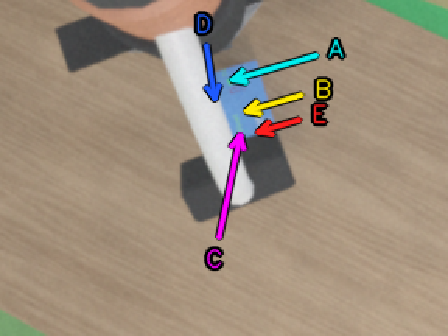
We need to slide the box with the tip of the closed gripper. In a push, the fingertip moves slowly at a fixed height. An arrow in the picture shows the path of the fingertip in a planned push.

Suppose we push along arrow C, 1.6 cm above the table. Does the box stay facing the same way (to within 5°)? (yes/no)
yes
